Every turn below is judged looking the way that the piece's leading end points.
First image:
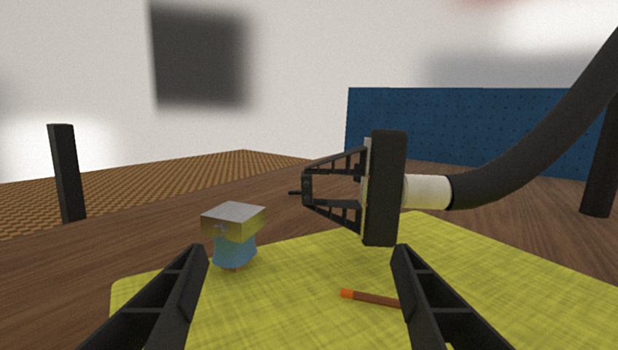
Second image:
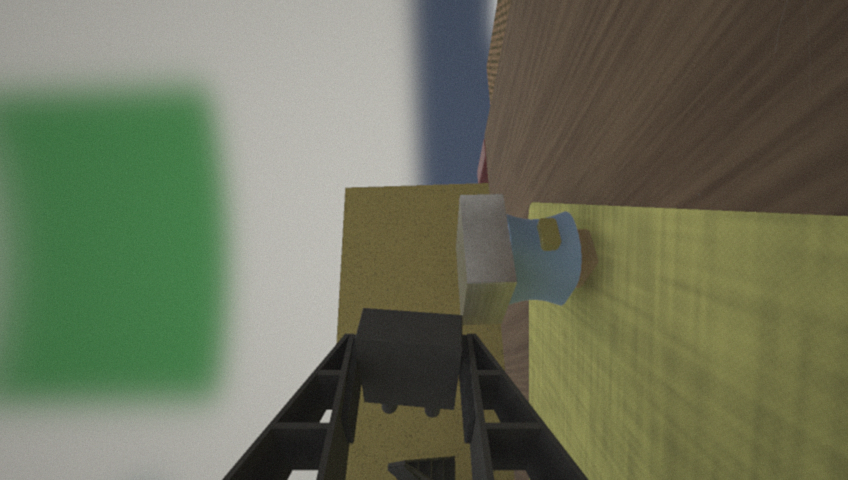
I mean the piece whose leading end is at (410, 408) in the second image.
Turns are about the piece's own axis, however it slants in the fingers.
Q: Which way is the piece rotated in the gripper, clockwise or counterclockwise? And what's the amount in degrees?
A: clockwise, 5 degrees
